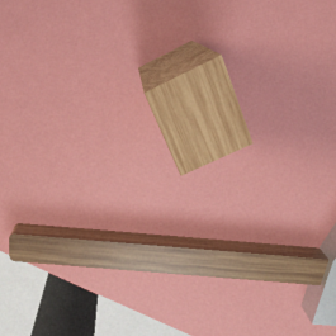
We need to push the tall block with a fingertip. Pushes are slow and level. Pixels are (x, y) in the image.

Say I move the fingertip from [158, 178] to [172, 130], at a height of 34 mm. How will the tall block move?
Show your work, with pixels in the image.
In the image, it goes mostly up.
The center of mass is at [186, 100]. Projected to the push's height, it's at [184, 96].
The push's line passes through the center of mass.
Pushing up, through the center of mass, slides it with almost no turn.
Answer: It slides along with almost no turn.
